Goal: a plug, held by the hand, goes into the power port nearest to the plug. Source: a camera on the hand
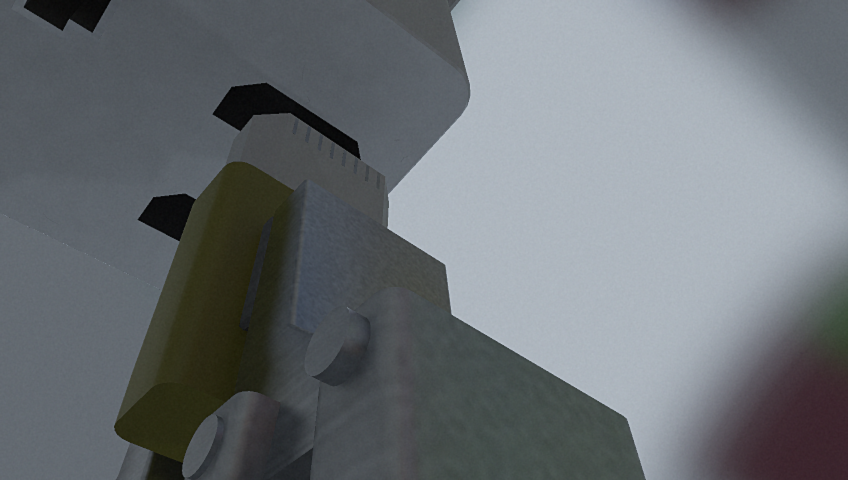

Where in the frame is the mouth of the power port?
[296, 134]
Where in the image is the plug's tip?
[321, 163]
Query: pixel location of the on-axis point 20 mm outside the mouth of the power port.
[286, 208]
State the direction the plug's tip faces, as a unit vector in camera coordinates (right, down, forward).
[0.00, -0.68, 0.73]
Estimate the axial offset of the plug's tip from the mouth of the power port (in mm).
11.7 mm
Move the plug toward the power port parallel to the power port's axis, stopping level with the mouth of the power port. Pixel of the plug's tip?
[324, 123]
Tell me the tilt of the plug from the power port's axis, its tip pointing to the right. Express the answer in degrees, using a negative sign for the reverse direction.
3
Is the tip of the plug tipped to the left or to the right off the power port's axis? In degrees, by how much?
right, 3°
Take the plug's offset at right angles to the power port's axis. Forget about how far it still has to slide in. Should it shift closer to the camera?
No
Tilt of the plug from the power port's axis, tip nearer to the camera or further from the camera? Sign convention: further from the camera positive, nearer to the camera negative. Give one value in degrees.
-6
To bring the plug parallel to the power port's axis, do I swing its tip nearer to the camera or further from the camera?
further
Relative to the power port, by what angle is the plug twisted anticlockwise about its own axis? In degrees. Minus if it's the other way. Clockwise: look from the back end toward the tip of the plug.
-1
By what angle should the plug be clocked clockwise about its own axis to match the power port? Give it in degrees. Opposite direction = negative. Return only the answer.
-1
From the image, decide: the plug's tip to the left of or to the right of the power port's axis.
right
